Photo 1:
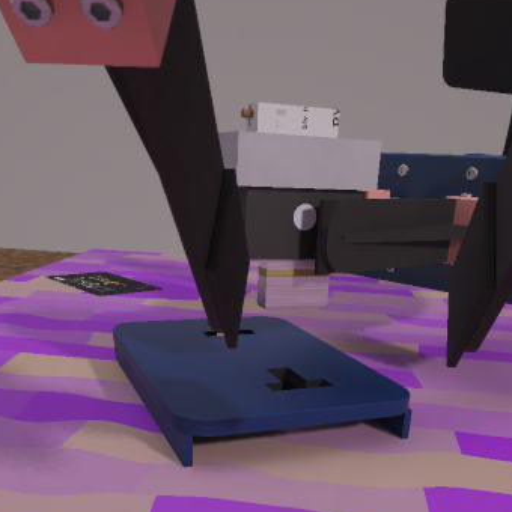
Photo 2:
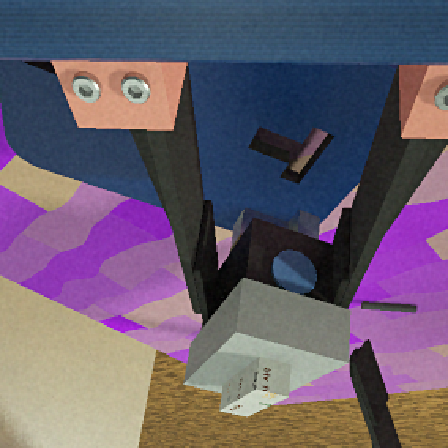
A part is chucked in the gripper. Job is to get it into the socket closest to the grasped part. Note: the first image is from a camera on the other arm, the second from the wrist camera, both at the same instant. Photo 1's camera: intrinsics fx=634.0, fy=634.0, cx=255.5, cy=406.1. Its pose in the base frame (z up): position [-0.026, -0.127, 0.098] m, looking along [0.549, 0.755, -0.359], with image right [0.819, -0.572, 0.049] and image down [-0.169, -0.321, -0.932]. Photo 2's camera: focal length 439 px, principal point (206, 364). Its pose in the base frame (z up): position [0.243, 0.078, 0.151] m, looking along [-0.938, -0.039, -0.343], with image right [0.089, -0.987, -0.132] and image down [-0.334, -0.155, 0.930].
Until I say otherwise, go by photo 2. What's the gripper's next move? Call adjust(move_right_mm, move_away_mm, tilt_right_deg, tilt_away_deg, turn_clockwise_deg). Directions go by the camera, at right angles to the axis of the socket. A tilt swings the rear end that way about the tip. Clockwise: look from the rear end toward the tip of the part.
adjust(2.3, -4.6, 1, 0, 1)
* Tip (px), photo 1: (282, 302)
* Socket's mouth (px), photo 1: (289, 377)
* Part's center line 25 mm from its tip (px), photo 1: (286, 232)
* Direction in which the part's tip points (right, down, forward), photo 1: [-0.04, 0.94, 0.35]
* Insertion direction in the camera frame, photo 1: [-0.05, 0.93, 0.36]
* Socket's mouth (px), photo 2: (285, 149)
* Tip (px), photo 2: (271, 225)
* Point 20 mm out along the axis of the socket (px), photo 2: (280, 193)
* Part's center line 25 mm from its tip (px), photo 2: (264, 287)
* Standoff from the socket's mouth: 29.8 mm
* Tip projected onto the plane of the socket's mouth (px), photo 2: (277, 159)
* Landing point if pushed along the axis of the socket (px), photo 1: (277, 378)
